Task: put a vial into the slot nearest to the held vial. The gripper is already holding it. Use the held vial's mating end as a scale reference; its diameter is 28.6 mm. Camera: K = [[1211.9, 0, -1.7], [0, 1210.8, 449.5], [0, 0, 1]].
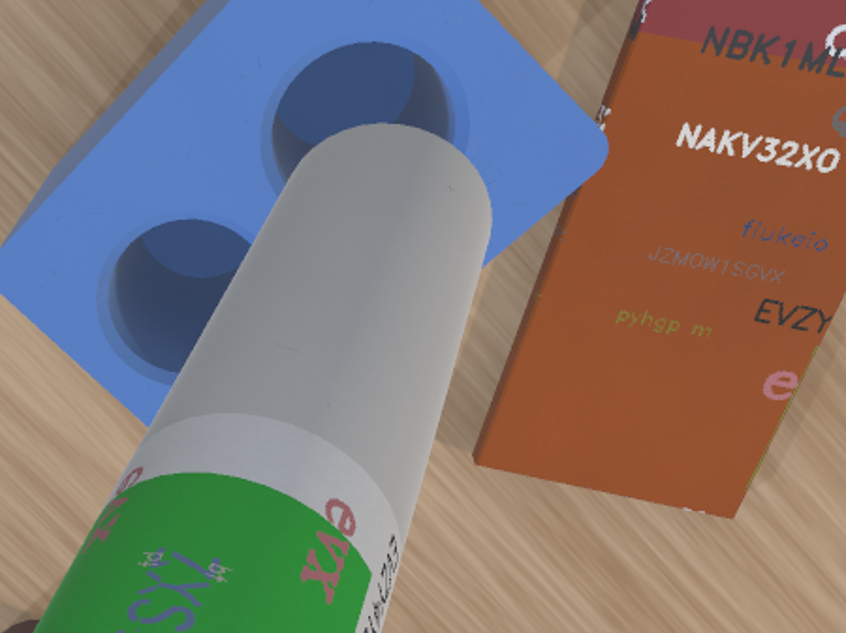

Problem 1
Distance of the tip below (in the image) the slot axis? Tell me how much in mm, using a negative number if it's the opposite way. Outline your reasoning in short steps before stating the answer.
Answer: Tip at (384, 216), slot at (362, 136)
Gap along the axis ≈ 40.1 mm
Pushed straight in, it lands at (363, 155)
Its miss has a component of 19.5 px toward the bottom of the picture
Scale that way ≈ 5.99 px/mm
Offset = 19.5 / 5.99 = 3.3 mm
Answer: 3.3

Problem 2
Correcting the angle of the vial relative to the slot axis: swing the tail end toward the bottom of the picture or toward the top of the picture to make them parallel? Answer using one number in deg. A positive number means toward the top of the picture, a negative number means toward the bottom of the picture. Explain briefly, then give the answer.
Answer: Tip at (384, 216)
50 mm back along its center line: (299, 419)
If it were straight, that would be at (427, 340)
The difference has a component of 97.4 px toward the bottom of the picture
At about 8.59 px/mm, that's 97.4 / 8.59 = 11.3 mm
Its tail end leans asin(11.3 / 50) = 13° that way, so its tip points toward the top of the picture
Answer: 13

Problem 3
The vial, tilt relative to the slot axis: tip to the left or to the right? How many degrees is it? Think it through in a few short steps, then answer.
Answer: Tip at (384, 216)
50 mm back along its center line: (299, 419)
If it were straight, that would be at (427, 340)
The difference has a component of 112.2 px to the left
At about 9.54 px/mm, that's 112.2 / 9.54 = 11.8 mm
Its tail end leans asin(11.8 / 50) = 14° that way, so its tip points to the right
Answer: 14 deg right

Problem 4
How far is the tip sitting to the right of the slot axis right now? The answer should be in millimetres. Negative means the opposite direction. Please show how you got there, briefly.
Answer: Tip at (384, 216), slot at (362, 136)
Gap along the axis ≈ 40.1 mm
Pushed straight in, it lands at (363, 155)
Its miss has a component of 2.8 px to the right
Scale that way ≈ 6.09 px/mm
Offset = 2.8 / 6.09 = 0.5 mm
Answer: 0.5

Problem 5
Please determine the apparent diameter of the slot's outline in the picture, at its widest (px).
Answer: 191

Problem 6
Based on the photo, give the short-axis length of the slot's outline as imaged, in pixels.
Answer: 173

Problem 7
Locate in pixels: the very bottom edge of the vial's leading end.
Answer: (375, 295)

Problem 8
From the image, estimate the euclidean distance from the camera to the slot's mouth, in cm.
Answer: 22.1 cm

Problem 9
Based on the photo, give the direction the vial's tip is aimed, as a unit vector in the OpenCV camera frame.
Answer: [0.41, -0.59, 0.69]

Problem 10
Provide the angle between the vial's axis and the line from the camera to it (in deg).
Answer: 28

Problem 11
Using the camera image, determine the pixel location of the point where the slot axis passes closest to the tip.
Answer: (384, 193)
